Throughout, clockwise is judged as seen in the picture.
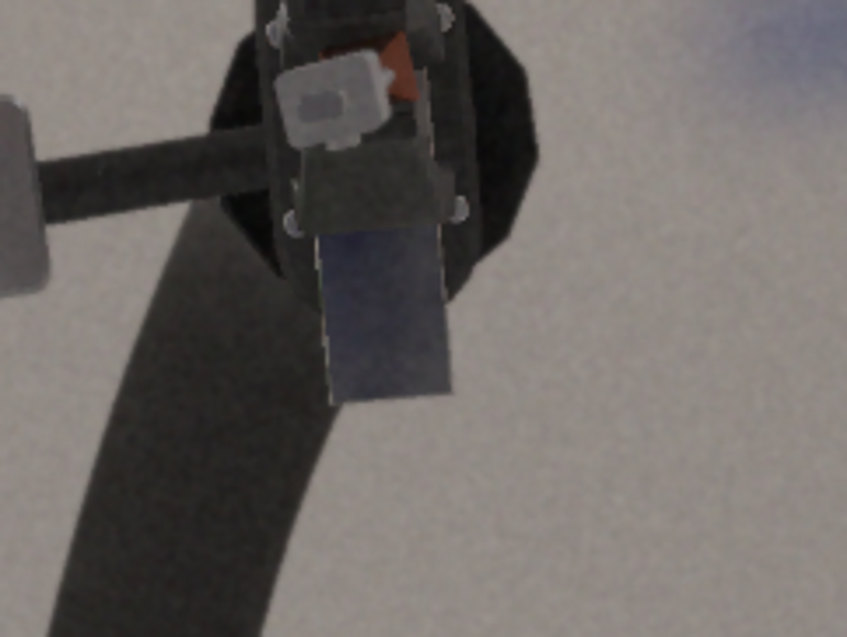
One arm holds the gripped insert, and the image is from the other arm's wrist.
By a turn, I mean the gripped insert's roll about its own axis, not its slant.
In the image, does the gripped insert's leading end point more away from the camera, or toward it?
Toward
